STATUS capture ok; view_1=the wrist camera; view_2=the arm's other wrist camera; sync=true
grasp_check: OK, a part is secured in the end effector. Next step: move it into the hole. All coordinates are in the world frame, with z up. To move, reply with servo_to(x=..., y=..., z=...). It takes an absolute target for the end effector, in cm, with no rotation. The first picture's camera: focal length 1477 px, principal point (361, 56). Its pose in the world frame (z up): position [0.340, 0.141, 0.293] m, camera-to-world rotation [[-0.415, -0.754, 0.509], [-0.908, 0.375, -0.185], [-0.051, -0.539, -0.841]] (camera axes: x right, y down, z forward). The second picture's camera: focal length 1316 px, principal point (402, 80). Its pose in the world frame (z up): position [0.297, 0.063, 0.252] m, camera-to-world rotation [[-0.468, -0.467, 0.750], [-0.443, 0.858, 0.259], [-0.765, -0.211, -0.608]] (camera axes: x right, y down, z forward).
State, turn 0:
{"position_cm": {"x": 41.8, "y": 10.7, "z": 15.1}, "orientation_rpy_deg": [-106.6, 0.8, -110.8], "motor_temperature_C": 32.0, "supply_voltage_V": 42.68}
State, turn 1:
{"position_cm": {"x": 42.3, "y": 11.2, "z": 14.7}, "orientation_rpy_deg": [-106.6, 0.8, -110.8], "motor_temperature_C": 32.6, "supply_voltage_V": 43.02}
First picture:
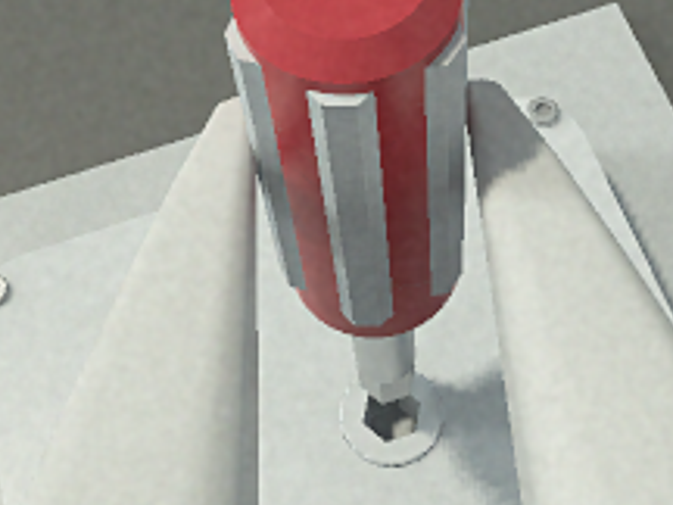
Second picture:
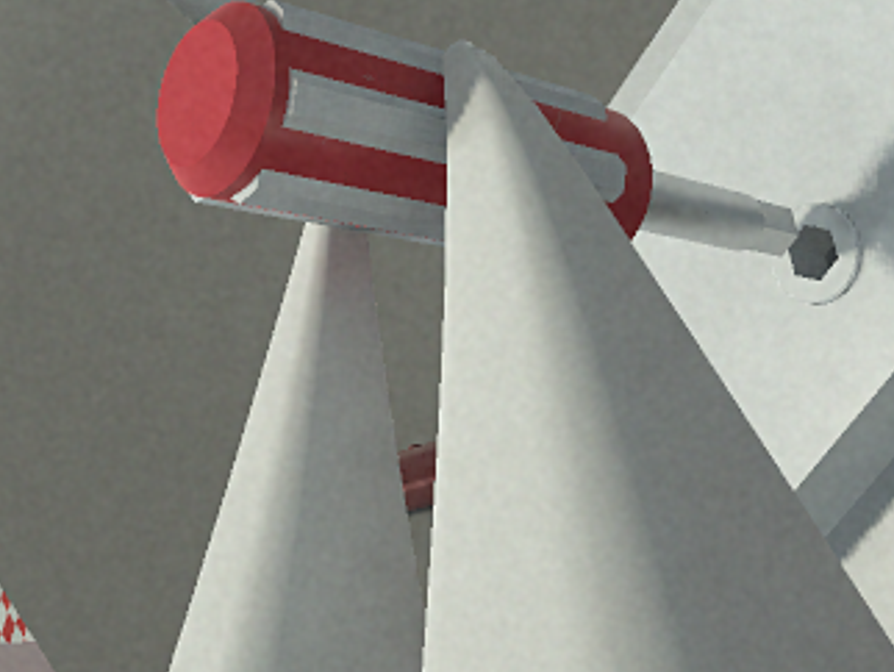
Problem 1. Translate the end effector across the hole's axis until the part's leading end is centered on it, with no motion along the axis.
servo_to(x=42.0, y=11.3, z=14.7)
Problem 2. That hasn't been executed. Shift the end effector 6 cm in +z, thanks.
servo_to(x=42.3, y=11.2, z=20.7)
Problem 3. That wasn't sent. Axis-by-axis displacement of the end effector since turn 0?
{"x": 0.5, "y": 0.5, "z": -0.4}
